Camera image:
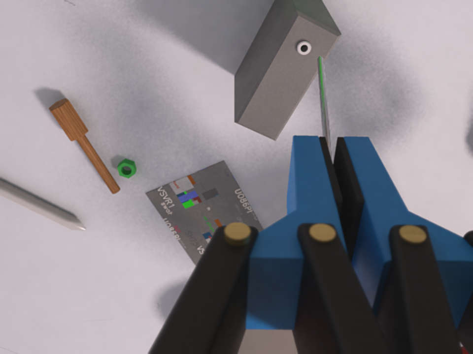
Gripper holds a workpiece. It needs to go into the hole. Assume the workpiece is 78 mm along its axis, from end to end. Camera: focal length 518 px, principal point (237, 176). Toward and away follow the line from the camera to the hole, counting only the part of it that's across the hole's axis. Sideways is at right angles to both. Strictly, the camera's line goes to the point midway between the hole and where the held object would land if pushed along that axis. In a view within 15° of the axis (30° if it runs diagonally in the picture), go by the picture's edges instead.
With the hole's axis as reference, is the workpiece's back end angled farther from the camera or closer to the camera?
farther

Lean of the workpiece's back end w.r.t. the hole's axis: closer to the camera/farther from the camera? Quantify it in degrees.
3.7° farther

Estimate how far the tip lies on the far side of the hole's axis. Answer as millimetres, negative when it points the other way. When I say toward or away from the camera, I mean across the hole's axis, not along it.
-6

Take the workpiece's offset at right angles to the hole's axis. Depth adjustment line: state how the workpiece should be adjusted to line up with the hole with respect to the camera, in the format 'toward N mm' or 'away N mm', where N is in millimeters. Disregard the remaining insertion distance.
away 6 mm

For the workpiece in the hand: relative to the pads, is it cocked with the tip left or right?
right

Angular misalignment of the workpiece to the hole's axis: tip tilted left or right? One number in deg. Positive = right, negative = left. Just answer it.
7.5
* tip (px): (320, 55)
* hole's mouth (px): (304, 48)
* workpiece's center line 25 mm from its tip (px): (323, 91)
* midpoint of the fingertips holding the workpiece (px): (326, 169)
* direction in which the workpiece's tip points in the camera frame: [0.09, -0.62, 0.78]
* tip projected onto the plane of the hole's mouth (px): (309, 29)
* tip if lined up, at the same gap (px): (314, 76)
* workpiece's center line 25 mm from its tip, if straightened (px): (331, 82)
